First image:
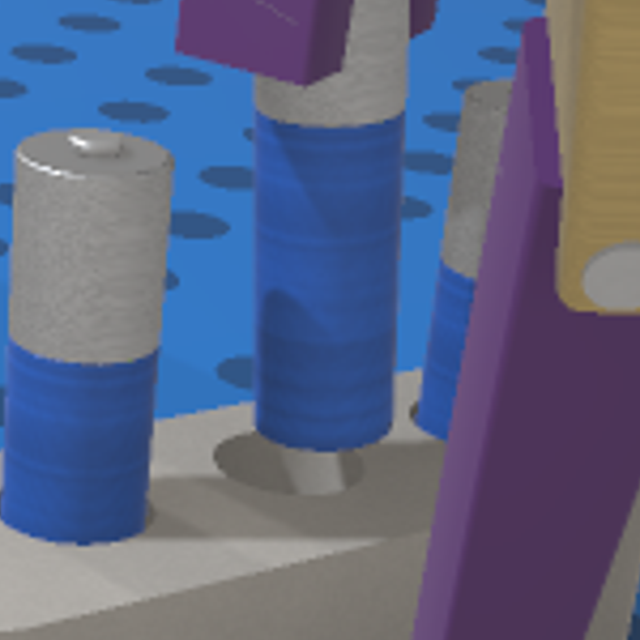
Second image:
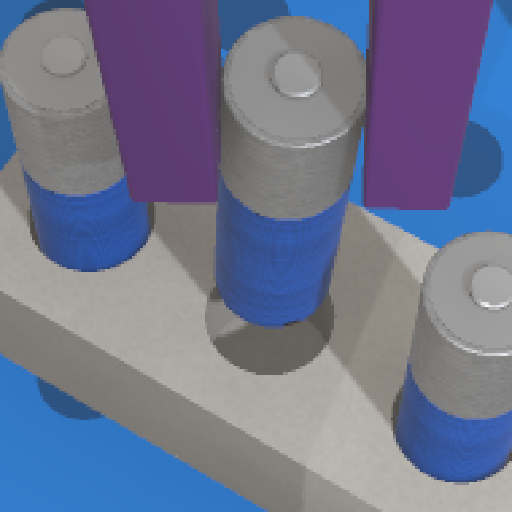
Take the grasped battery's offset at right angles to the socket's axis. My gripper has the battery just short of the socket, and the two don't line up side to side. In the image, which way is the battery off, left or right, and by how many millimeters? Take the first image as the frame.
Right, 3.0 mm
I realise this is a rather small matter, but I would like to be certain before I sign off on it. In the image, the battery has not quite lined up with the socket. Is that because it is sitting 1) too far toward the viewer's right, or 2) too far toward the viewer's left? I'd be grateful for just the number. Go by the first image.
1
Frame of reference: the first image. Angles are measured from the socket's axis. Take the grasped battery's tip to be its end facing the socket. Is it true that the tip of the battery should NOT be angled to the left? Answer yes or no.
no
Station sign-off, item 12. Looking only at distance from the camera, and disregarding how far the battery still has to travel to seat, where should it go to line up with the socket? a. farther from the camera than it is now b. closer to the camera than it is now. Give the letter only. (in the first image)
a
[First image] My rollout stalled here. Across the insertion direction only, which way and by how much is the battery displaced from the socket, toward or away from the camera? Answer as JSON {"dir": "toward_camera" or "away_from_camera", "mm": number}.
{"dir": "toward_camera", "mm": 1.3}
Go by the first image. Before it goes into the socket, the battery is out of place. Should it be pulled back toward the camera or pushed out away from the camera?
Pushed out
